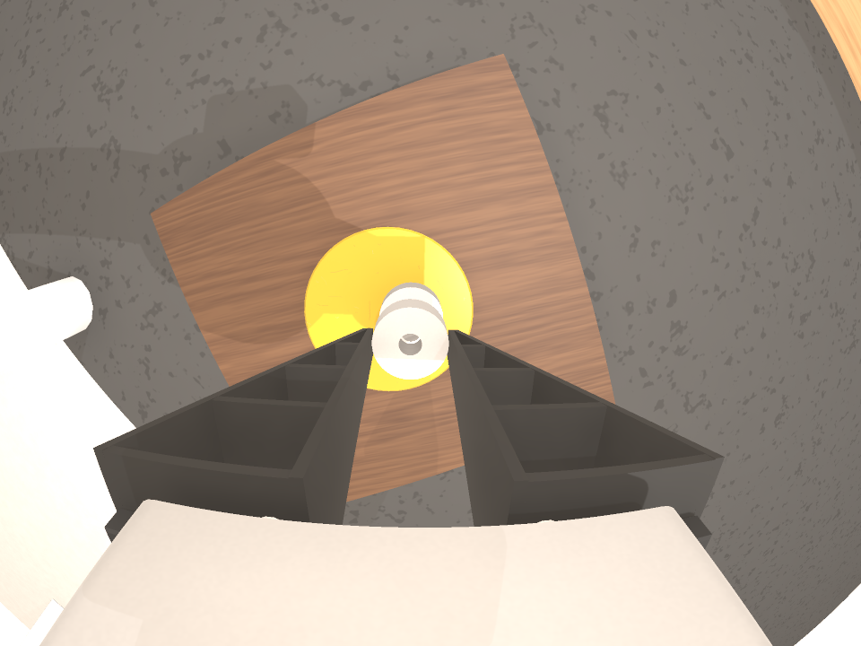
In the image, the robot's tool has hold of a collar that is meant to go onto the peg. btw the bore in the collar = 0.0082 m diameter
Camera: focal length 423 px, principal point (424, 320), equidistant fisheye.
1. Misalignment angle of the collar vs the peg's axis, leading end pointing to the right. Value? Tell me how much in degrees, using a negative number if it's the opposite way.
0
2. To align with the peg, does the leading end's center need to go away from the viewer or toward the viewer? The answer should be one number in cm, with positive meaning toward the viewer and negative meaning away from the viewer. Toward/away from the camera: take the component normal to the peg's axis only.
+0.01
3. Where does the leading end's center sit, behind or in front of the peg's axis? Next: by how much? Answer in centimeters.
Behind, 0.01 cm
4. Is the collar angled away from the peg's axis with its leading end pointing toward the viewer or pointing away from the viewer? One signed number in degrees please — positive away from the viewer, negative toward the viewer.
-2
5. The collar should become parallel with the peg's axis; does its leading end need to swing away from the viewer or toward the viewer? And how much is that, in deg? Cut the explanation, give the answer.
Away, 2°
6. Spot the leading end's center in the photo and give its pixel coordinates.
(410, 333)
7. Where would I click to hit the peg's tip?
(410, 331)
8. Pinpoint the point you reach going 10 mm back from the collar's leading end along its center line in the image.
(410, 342)
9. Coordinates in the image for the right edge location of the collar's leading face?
(446, 334)
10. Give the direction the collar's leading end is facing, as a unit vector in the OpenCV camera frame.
[-0.02, -0.30, 0.95]
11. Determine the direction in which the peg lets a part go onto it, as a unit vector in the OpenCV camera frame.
[-0.03, -0.27, 0.96]
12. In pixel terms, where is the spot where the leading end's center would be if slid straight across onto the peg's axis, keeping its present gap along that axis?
(410, 333)
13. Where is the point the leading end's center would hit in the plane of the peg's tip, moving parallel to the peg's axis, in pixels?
(410, 332)
